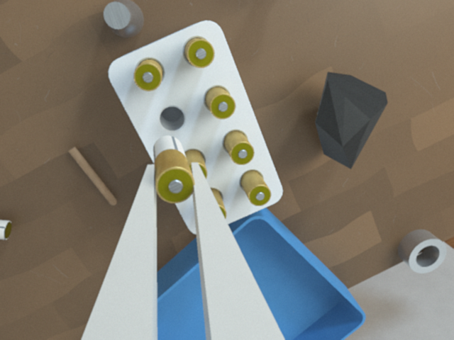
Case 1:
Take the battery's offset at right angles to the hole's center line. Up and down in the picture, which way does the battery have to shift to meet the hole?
Up
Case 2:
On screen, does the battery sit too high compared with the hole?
No
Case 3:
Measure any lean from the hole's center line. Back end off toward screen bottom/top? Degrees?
Toward screen top, 2°
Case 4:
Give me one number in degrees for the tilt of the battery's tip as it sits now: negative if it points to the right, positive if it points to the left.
+3°
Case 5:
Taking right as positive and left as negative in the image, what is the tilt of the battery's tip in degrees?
-3°
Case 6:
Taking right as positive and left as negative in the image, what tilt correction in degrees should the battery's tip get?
3°
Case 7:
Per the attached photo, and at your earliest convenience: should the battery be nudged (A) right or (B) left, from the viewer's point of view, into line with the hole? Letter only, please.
A
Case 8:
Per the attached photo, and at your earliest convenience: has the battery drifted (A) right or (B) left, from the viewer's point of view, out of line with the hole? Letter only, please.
B
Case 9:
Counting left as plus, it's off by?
3 mm
